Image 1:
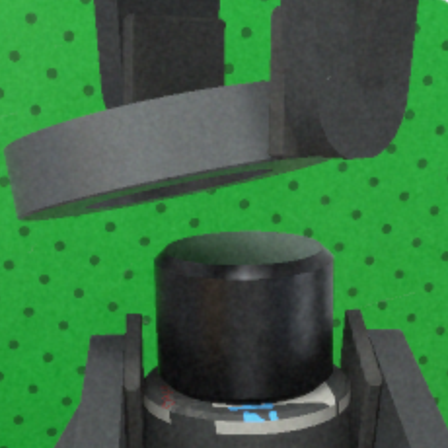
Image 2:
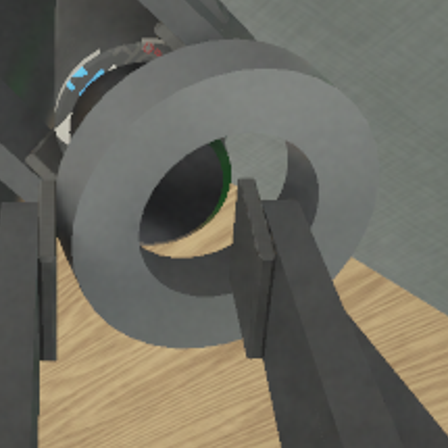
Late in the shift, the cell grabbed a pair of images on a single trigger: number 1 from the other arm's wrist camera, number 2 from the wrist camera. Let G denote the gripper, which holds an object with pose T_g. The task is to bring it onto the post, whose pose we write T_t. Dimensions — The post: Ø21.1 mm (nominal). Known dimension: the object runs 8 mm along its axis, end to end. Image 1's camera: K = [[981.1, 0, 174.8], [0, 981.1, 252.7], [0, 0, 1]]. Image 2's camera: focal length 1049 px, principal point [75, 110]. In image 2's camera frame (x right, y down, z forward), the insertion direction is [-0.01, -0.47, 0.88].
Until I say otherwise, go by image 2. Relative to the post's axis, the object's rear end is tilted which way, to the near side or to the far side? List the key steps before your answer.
Leading end at [203, 181]
10 mm back along its center line: [237, 227]
If it were straight, that would be at [214, 228]
The difference has a component of 4.7 px to the far side
At about 7.24 px/mm, that's 4.7 / 7.24 = 0.6 mm
Its rear end leans asin(0.6 / 10) = 3° that way, so its leading end points to the near side
Answer: far side
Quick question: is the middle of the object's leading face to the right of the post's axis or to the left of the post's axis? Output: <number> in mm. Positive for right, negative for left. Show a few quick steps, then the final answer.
Leading end at [203, 181], post at [151, 184]
Gap along the axis ≈ 6.9 mm
Pushed straight on, it lands at [197, 152]
Its miss has a component of 50.5 px right
Scale that way ≈ 7.81 px/mm
Offset = 50.5 / 7.81 = 6.5 mm
Answer: 6.5
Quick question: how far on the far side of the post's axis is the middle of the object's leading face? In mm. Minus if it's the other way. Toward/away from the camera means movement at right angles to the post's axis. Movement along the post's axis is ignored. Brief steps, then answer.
Image 2: leading end at [203, 181], post at [151, 184]
Image 1: leading end at [179, 189], post at [242, 246]
Let g be the gap along the axis, d the offset away from image 2's camera, and s the offset to the right in image 2
s ≈ 6.5 mm
In image 2 it looks 0.5 mm out along the axis: 0.54 g + 0.84 d - 0.04 s = 0.5
In image 1 it looks 6.9 mm out along the axis: 0.98 g + 0.18 d + 0.12 s = 6.9
Solving: g = 6.9 mm, d = -3.5 mm
Answer: -3.5
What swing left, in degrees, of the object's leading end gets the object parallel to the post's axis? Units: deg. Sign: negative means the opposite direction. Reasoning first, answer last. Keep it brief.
Leading end at [203, 181]
10 mm back along its center line: [237, 227]
If it were straight, that would be at [214, 228]
The difference has a component of 23.0 px right
At about 8.87 px/mm, that's 23.0 / 8.87 = 2.6 mm
Its rear end leans asin(2.6 / 10) = 15° that way, so its leading end points left
Answer: -15
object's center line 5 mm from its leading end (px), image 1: [170, 147]
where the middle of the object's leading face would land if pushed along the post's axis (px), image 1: [180, 246]
